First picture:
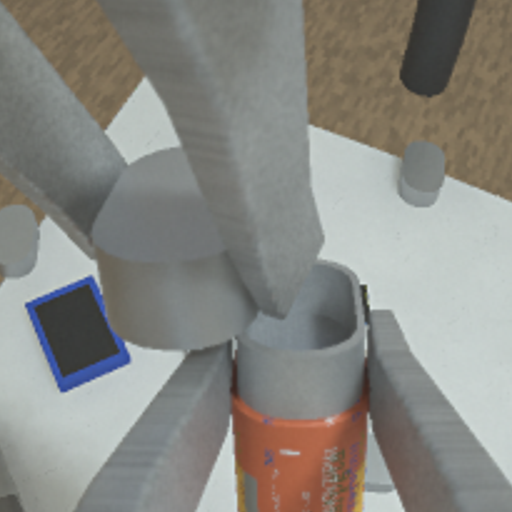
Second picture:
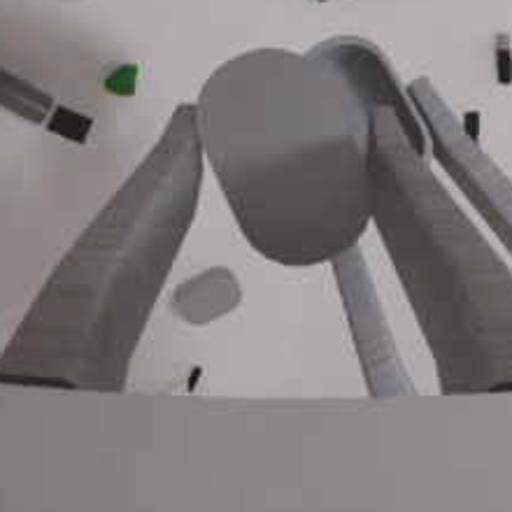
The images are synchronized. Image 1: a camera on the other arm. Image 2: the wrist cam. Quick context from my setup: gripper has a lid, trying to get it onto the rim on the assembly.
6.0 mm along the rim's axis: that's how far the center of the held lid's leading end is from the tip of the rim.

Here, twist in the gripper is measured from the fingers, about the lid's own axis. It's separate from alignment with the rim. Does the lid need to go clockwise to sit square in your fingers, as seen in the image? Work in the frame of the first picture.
Yes

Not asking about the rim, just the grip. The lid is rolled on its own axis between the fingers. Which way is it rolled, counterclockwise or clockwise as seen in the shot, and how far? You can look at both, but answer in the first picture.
Counterclockwise, 25°

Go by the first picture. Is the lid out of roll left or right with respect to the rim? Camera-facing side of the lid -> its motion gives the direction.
Left

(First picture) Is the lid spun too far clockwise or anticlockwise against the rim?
clockwise

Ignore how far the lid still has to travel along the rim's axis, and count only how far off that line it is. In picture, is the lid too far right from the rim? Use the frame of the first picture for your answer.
No

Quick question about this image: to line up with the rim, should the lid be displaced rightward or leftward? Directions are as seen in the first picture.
It should be displaced rightward.

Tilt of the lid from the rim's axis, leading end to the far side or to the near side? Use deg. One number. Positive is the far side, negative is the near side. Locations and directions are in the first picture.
+7
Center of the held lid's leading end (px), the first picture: [192, 278]
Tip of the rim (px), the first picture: [300, 302]
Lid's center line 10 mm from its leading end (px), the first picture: [188, 237]
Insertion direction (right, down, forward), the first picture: [0.00, 0.85, 0.53]
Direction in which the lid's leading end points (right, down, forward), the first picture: [0.01, 0.77, 0.64]
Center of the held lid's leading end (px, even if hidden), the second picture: [284, 156]
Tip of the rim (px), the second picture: [362, 116]
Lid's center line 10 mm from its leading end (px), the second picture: [284, 157]
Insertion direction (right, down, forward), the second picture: [0.02, 0.13, 0.99]
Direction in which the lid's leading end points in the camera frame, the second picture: [-0.03, 0.01, 1.00]
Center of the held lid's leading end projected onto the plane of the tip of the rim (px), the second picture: [285, 159]
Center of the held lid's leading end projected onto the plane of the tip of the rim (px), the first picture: [194, 303]

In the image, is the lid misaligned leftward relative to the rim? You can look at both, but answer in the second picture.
Yes

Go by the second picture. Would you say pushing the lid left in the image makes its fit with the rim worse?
Yes

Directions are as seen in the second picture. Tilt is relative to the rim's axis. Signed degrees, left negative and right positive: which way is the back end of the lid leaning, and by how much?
+3°

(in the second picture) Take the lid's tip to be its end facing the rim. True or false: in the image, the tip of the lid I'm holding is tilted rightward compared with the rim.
False
